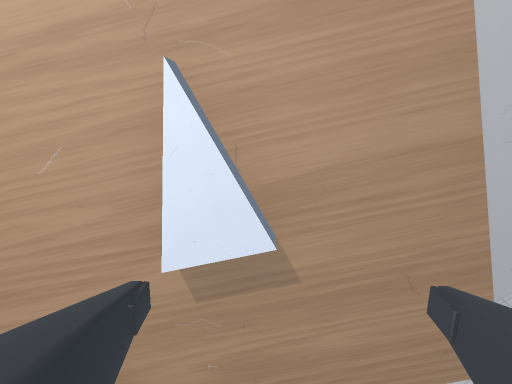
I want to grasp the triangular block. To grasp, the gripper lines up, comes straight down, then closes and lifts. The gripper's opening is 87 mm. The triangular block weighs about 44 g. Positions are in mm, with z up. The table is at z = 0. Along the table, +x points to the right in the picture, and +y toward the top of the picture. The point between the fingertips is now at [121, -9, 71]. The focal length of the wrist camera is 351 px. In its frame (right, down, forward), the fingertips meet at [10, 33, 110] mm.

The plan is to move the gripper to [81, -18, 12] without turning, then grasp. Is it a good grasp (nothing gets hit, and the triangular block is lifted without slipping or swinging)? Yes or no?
Yes
